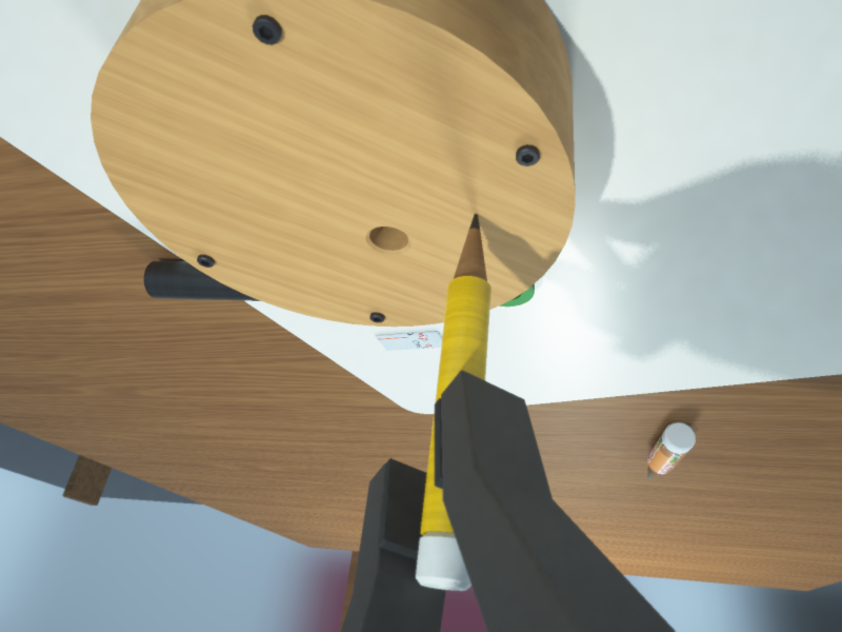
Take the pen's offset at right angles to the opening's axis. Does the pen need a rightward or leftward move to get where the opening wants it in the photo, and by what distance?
Leftward, 22 mm

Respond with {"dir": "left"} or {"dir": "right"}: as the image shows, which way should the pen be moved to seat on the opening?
{"dir": "left"}

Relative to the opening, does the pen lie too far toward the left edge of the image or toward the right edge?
It lies too far toward the right edge.

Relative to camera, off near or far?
Near

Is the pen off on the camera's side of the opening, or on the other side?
the camera's side

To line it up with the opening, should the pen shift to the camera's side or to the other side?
the other side
